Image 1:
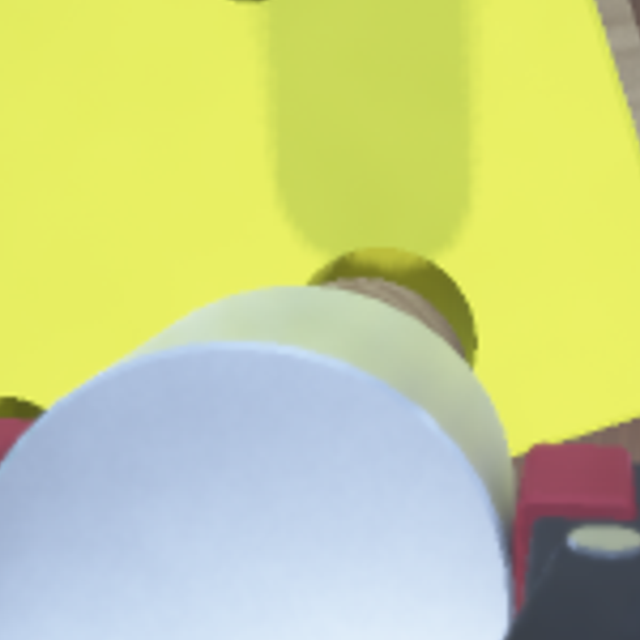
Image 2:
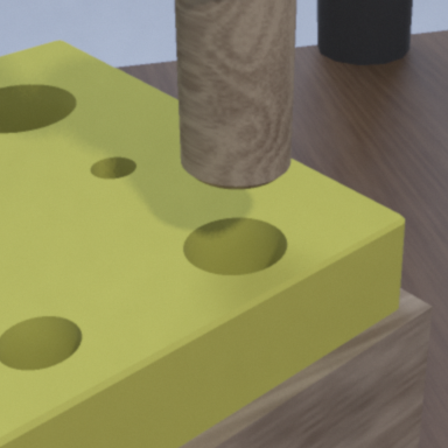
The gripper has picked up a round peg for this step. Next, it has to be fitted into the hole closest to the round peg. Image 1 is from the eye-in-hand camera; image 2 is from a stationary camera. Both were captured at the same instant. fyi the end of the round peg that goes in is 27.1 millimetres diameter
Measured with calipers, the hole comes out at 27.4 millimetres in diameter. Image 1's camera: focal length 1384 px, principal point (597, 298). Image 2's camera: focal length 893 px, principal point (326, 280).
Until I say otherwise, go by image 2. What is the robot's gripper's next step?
Tilt the round peg's tail end 2.9° left, pivoting on its tip. Move the round peg 1 mm left and 1 mm to the far side. Then slide it straight in.
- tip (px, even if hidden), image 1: (363, 381)
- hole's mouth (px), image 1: (382, 341)
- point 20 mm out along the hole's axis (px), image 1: (359, 367)
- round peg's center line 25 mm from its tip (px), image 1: (338, 427)
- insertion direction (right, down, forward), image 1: [-0.01, -0.14, 0.99]
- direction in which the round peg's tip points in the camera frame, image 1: [-0.06, -0.14, 0.99]
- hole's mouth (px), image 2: (235, 245)
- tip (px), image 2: (236, 166)
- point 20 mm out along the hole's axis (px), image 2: (231, 178)
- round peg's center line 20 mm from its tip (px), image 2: (236, 90)
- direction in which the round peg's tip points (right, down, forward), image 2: [-0.06, 0.82, 0.57]
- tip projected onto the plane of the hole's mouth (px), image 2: (240, 246)
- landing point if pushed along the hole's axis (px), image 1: (389, 348)
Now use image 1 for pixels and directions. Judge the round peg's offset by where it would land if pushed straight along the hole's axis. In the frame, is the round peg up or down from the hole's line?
It's down from the line in the frame.
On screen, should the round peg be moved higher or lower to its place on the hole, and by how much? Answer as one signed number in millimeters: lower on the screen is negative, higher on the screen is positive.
+1 mm
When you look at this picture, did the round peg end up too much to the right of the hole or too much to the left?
right
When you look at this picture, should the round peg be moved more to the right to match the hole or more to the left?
left
